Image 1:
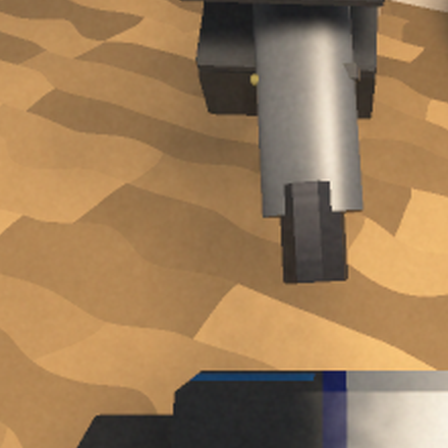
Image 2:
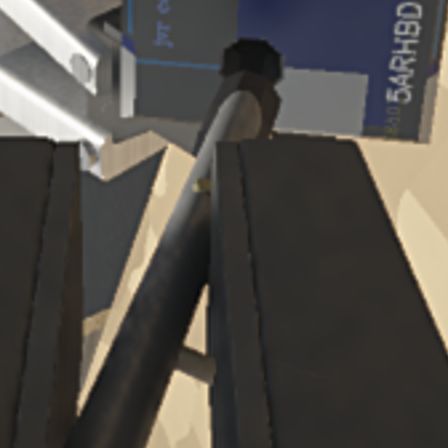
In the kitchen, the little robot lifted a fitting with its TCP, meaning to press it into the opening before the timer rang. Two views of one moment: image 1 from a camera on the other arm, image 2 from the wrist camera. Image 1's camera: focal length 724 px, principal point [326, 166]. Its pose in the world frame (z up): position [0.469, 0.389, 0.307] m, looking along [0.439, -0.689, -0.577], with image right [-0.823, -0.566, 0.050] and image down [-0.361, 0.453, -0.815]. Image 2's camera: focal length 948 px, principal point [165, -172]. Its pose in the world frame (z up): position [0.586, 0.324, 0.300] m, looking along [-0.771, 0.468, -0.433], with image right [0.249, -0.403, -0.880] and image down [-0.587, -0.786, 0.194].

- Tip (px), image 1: [316, 282]
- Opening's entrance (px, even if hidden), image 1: [343, 380]
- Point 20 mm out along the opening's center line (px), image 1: [341, 184]
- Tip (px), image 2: [250, 98]
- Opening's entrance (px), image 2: [251, 65]
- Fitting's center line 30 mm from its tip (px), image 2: [160, 316]
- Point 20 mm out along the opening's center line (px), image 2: [245, 190]
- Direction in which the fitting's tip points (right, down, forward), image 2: [0.30, -0.27, 0.91]
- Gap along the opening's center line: 10 mm
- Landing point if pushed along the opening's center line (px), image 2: [252, 45]
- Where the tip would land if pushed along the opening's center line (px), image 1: [315, 380]
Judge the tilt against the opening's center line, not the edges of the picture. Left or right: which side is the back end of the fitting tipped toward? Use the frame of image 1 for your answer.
Left
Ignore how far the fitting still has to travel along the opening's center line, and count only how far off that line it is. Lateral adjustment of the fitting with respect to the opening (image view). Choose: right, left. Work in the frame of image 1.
Right
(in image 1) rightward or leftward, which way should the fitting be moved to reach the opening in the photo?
rightward
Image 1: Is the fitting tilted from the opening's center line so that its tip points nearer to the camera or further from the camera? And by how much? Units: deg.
Further, 11.2 deg
